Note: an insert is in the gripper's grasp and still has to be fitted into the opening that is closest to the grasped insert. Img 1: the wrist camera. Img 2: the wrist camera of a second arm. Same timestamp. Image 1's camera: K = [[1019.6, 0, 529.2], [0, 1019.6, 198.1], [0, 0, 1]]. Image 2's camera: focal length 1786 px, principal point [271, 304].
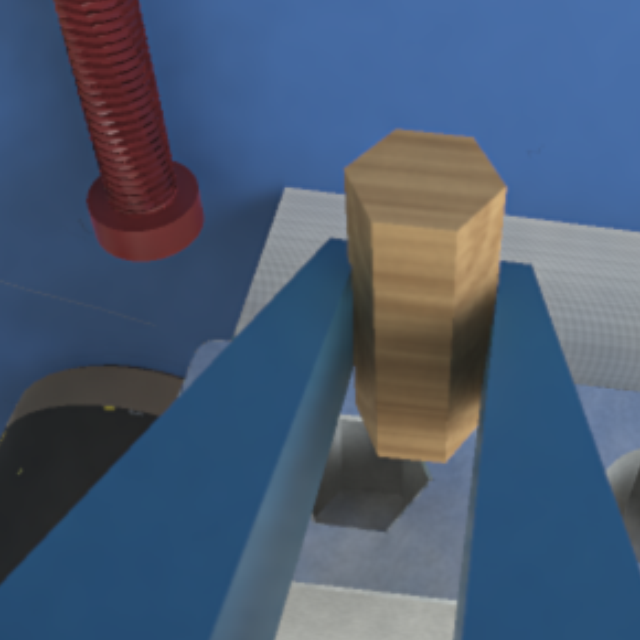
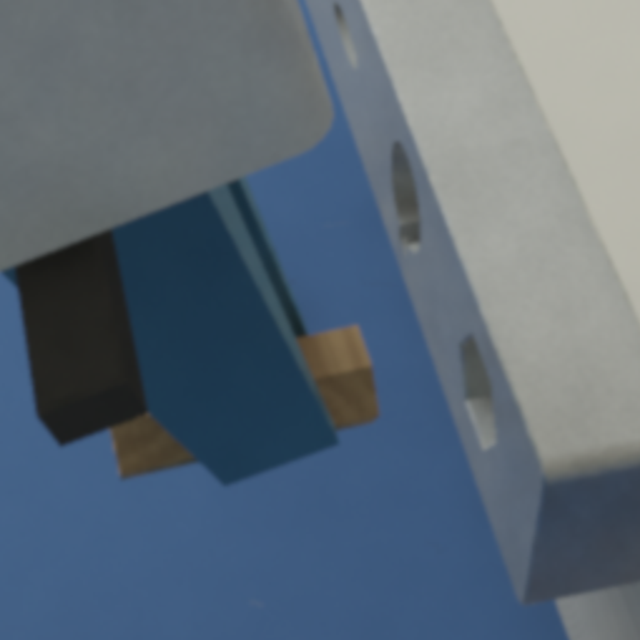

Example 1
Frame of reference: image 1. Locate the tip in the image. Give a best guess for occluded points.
[420, 411]
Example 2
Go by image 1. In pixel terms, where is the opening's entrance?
[362, 470]
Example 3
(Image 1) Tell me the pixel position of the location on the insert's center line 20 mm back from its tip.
[422, 296]
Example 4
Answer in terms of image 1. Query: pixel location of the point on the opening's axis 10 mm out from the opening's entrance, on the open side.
[361, 426]
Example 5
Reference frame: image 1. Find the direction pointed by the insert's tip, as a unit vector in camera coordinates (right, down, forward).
[-0.09, 0.73, 0.68]
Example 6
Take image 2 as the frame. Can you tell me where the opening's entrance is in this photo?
[477, 391]
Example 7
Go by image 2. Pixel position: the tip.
[365, 374]
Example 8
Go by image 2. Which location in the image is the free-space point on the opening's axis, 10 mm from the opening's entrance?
[407, 404]
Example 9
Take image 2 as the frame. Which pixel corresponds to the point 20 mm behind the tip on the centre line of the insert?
[226, 405]
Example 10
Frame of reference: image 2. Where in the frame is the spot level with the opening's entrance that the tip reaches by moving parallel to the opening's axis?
[463, 356]
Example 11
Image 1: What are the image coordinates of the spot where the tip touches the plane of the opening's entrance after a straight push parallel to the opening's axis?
[415, 475]
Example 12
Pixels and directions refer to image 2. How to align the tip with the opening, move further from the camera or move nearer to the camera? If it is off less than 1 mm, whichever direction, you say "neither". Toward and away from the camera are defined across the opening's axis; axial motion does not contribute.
Nearer
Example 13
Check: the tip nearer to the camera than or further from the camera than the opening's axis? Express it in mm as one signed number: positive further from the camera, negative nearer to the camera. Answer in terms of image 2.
4.2
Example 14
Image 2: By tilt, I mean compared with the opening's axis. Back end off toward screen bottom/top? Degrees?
Toward screen bottom, 2°
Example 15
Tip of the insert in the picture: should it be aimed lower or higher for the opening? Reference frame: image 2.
lower
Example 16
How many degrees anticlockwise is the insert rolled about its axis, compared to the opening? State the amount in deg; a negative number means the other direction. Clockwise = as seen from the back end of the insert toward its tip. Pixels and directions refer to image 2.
0
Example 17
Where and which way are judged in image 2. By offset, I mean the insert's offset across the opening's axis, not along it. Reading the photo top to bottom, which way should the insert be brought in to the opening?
Toward the bottom
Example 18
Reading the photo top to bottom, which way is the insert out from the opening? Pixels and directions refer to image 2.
Toward the top
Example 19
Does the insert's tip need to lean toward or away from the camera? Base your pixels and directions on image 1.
It needs to lean away from the camera.
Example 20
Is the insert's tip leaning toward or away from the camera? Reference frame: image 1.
It's leaning toward the camera.
